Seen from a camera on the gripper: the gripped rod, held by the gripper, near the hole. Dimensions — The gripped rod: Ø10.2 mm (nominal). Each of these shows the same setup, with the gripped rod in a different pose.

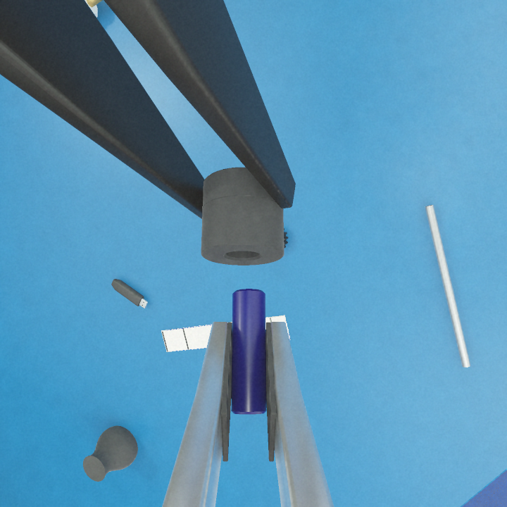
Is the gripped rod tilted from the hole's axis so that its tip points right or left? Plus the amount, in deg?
0.2° left
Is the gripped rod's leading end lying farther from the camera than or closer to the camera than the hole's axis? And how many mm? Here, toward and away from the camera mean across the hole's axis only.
2.9 mm farther
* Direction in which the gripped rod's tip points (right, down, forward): [-0.01, -0.96, 0.29]

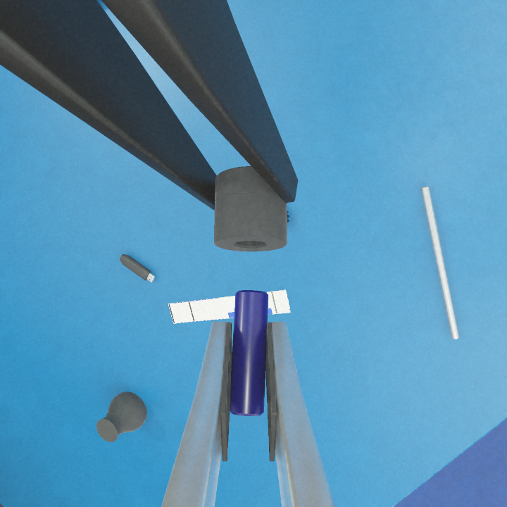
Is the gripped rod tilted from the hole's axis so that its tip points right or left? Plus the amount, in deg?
2.5° right
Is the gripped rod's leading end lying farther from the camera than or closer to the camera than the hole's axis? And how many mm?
15.3 mm closer
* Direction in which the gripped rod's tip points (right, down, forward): [0.05, -0.98, 0.21]

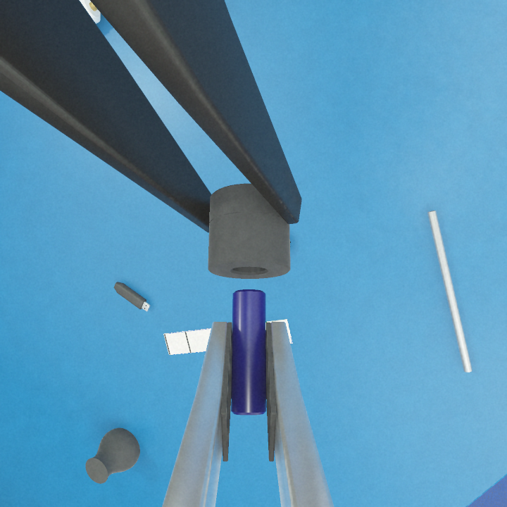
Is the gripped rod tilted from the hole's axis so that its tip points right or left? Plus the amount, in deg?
0.1° left
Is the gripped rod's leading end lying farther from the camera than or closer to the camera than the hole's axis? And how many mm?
0.2 mm farther
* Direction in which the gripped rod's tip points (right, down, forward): [0.00, -0.97, 0.26]

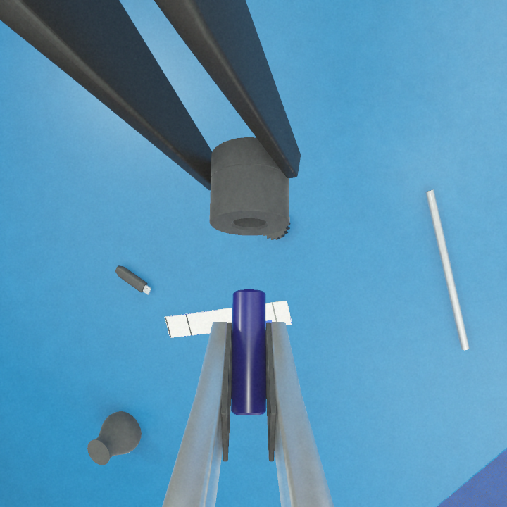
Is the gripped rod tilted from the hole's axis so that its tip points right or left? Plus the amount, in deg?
0.0°
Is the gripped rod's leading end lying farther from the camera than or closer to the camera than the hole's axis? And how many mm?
0.0 mm
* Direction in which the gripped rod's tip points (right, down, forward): [0.00, -0.97, 0.25]

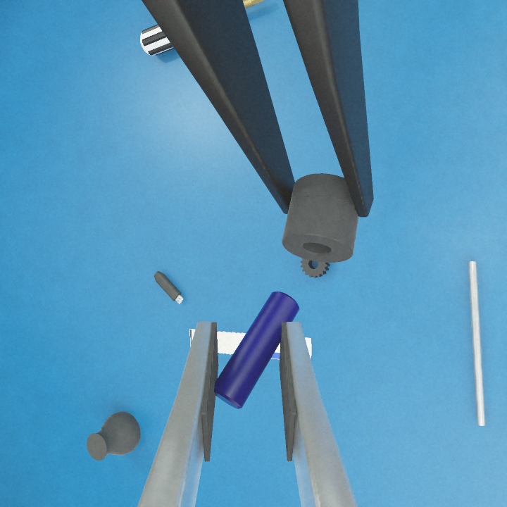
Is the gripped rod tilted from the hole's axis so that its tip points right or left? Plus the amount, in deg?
18.2° right
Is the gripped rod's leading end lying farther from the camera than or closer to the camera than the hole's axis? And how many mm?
12.4 mm closer
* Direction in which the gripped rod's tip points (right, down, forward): [0.51, -0.75, 0.41]

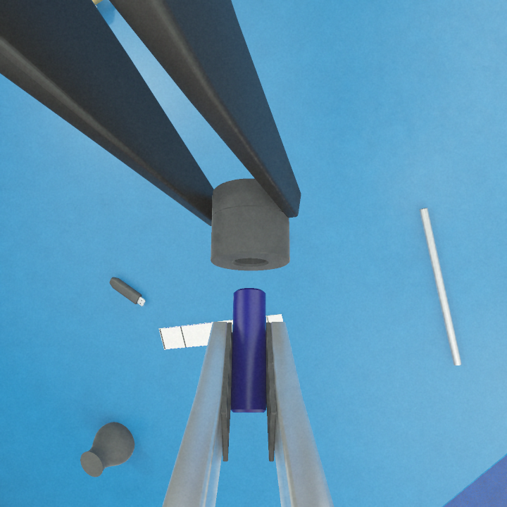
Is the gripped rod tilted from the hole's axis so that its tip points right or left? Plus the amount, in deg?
0.3° right
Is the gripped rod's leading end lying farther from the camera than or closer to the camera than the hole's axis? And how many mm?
2.6 mm closer
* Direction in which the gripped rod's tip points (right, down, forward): [0.00, -0.93, 0.37]

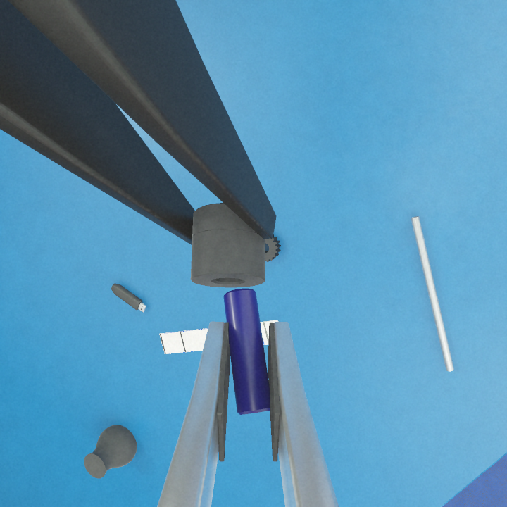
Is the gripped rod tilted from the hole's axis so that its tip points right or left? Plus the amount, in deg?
7.8° left
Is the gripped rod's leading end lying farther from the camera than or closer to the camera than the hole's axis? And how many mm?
13.1 mm closer
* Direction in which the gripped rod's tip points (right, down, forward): [-0.14, -0.94, 0.32]

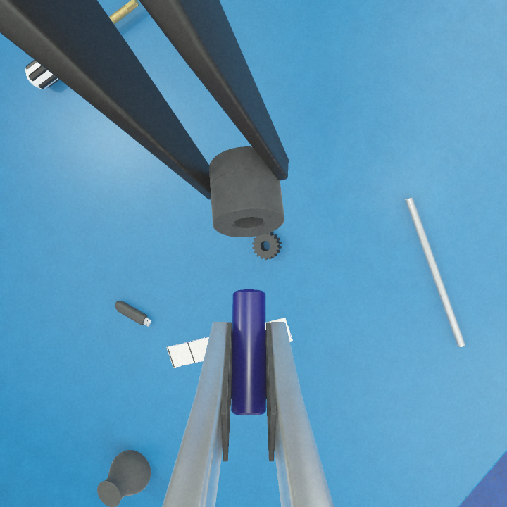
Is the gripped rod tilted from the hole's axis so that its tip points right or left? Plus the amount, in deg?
5.4° right
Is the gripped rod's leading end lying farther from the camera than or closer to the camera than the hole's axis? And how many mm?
11.9 mm closer
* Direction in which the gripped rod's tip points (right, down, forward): [0.00, -0.97, 0.25]
